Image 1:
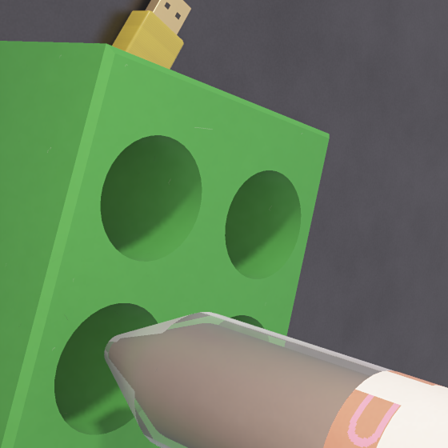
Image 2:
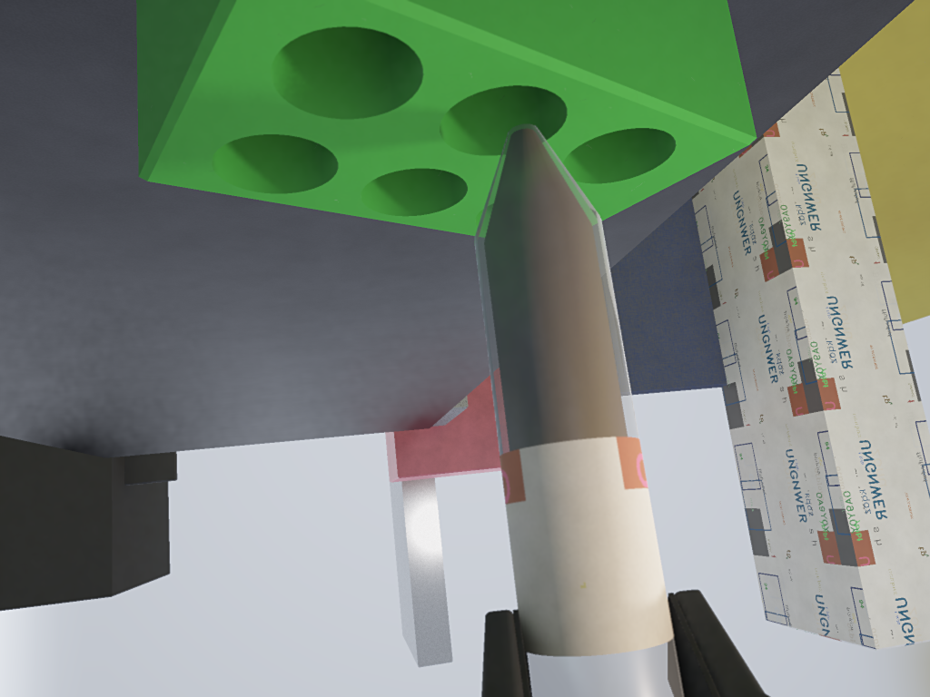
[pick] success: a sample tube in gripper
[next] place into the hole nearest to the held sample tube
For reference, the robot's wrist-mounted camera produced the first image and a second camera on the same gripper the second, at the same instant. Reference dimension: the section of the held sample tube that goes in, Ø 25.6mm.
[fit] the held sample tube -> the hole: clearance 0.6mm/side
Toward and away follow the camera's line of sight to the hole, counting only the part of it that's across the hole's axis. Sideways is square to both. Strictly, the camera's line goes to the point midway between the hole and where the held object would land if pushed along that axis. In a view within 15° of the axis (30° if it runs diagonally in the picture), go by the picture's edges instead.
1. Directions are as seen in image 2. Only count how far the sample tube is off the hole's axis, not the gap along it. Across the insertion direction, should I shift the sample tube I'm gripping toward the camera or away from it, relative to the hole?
I should shift it toward the camera.
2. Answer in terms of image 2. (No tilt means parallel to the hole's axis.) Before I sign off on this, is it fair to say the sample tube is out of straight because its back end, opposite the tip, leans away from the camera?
No
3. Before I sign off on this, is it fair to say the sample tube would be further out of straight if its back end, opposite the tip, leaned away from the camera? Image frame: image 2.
No
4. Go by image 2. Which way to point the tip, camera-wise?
Toward the camera.
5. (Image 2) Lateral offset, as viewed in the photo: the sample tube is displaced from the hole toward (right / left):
Right
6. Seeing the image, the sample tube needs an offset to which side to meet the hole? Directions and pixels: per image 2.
The left
